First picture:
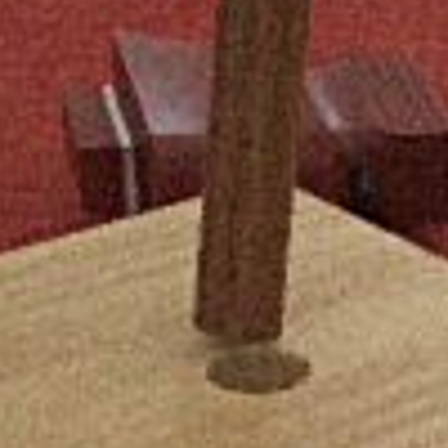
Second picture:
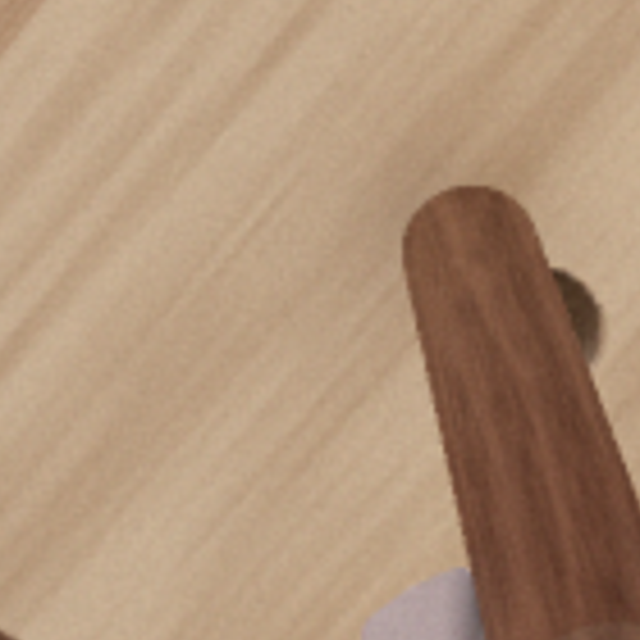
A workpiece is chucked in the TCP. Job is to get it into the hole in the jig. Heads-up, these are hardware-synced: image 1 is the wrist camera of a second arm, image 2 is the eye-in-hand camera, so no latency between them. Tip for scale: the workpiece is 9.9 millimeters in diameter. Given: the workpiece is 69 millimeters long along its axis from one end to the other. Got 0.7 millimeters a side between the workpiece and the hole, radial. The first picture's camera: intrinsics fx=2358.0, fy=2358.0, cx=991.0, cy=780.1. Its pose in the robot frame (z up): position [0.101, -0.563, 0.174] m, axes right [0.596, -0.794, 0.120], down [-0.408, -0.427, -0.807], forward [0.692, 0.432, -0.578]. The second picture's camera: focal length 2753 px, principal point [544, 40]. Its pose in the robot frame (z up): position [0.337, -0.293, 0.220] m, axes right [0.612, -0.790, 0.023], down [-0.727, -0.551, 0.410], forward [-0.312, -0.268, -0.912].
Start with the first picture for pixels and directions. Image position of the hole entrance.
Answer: [256, 369]

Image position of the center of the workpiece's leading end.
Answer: [237, 328]

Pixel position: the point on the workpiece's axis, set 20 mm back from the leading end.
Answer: [251, 159]

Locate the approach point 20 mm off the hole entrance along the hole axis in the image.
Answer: [245, 204]

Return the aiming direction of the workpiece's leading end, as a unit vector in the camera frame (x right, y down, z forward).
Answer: [-0.21, 0.88, 0.42]

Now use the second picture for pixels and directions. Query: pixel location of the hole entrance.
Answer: [525, 333]

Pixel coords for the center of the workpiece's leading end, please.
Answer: [470, 250]

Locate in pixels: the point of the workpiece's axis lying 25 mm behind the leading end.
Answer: [508, 377]

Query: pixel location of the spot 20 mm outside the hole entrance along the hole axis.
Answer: [530, 484]

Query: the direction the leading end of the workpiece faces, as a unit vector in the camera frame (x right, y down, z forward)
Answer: [-0.12, -0.25, 0.96]

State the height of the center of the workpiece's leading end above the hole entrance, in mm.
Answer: 1.1

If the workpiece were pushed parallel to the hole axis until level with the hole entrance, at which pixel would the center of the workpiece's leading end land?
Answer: [470, 243]

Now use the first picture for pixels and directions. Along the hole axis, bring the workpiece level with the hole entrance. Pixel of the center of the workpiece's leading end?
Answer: [238, 337]

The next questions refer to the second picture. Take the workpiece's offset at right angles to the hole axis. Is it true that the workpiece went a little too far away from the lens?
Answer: No

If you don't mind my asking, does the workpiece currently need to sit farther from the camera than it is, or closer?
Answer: farther

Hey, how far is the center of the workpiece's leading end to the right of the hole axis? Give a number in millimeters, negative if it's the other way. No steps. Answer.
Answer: -3.9

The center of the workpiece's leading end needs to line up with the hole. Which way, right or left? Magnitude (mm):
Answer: 3.9 mm right

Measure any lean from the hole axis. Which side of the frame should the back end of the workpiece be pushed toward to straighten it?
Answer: Left

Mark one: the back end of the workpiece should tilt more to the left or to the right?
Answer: left

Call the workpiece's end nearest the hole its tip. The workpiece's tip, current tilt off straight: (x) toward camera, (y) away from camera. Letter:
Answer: y

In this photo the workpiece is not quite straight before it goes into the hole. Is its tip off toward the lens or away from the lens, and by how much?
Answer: Away from the lens, 10°

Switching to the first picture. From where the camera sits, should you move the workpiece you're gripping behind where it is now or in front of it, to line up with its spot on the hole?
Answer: In front

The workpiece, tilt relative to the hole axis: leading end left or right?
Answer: left

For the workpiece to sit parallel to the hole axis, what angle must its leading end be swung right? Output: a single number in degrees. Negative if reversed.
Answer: 8

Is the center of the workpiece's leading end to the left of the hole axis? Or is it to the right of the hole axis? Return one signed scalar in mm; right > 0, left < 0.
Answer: -1.8

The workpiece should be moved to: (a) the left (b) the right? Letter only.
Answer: b
